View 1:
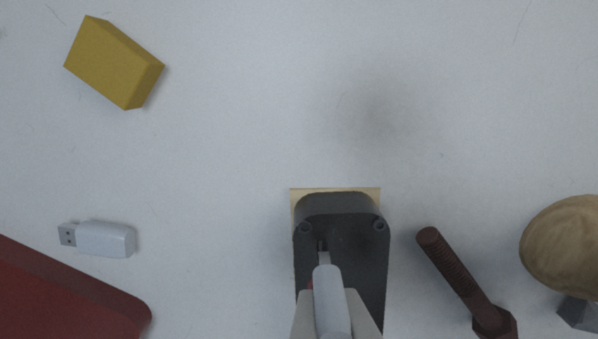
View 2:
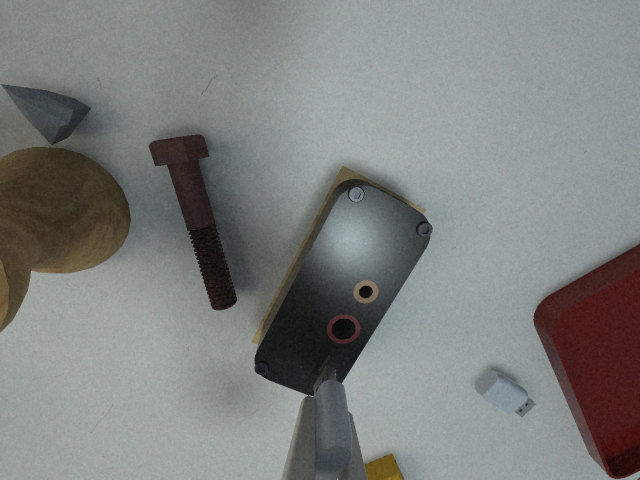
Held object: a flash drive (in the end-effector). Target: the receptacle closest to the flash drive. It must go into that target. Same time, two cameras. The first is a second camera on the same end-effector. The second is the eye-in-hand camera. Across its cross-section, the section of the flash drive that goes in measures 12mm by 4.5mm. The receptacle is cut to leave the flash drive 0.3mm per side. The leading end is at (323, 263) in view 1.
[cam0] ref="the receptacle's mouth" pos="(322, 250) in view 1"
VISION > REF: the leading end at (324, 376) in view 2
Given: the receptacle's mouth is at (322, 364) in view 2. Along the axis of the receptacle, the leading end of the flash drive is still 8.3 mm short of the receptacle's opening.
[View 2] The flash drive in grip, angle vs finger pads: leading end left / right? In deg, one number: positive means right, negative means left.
0
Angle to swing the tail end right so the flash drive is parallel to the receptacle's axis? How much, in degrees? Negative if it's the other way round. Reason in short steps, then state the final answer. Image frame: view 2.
Leading end at (324, 376)
30 mm back along its center line: (328, 439)
If it were straight, that would be at (328, 440)
The difference has a component of 0.7 px right
At about 2.95 px/mm, that's 0.7 / 2.95 = 0.2 mm
Its tail end leans asin(0.2 / 30) = 0° that way
=> 0
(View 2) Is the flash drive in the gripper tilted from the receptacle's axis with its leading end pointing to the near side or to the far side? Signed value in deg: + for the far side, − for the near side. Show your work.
Leading end at (324, 376)
30 mm back along its center line: (328, 439)
If it were straight, that would be at (328, 440)
The difference has a component of 0.4 px to the near side
At about 2.3 px/mm, that's 0.4 / 2.3 = 0.2 mm
Its tail end leans asin(0.2 / 30) = 0° that way
=> 0
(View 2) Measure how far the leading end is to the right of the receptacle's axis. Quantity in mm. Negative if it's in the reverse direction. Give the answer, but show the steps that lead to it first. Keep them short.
Leading end at (324, 376), receptacle at (322, 364)
Gap along the axis ≈ 8.3 mm
Pushed straight in, it lands at (323, 363)
Its miss has a component of 0.6 px right
Scale that way ≈ 2.19 px/mm
Offset = 0.6 / 2.19 = 0.3 mm
=> 0.3
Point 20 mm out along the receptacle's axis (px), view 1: (327, 282)
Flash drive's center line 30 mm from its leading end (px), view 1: (331, 325)
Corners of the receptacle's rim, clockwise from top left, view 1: (316, 238), (328, 238), (328, 262), (317, 263)
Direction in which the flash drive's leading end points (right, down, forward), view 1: [0.00, -0.33, 0.94]
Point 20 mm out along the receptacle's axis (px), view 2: (324, 398)
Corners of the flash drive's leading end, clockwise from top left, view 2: (326, 364), (335, 367), (322, 389), (313, 385)
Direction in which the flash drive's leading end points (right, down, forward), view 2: [-0.06, -0.27, 0.96]
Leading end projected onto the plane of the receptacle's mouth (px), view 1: (322, 251)
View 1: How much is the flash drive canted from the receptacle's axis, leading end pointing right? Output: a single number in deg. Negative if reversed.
0
